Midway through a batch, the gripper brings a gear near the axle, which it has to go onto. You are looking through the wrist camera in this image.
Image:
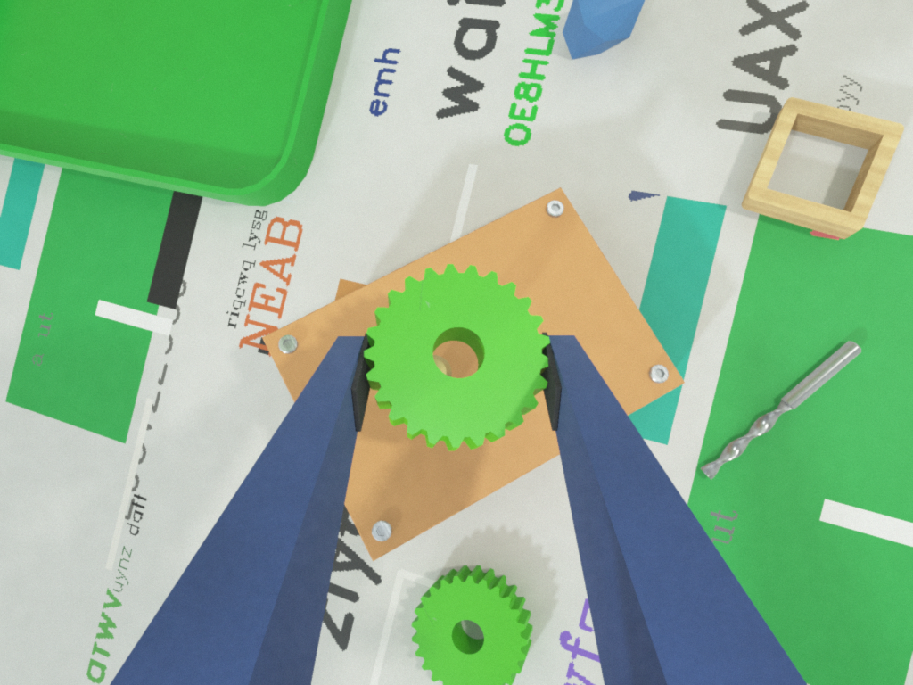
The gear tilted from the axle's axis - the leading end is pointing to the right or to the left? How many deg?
left, 3°

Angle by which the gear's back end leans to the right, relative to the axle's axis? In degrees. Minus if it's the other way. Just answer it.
3

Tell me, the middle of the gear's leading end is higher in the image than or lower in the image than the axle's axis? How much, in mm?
higher, 0.9 mm

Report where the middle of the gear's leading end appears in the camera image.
[454, 363]

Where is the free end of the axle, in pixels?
[433, 371]

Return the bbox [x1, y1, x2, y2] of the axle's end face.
[420, 359, 446, 384]

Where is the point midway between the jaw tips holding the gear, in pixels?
[456, 352]

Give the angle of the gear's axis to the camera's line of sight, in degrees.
12°

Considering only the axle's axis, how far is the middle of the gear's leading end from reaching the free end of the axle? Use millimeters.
Unclear when looking along the axis: about 0 to 8 mm. A look from the side would settle it.

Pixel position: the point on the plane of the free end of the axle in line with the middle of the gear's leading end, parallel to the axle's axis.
[453, 367]

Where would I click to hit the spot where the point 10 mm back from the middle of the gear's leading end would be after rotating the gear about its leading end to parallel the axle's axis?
[455, 354]
